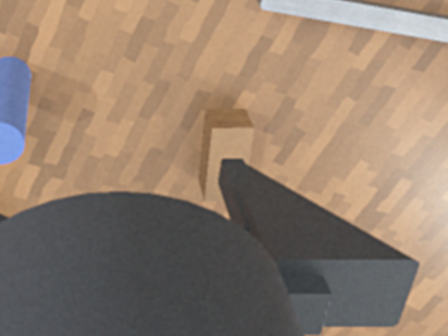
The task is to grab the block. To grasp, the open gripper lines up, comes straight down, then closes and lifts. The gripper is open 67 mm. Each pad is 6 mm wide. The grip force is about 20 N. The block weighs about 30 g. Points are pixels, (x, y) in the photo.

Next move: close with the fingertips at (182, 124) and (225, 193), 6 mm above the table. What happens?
It slips out as the fingers close.
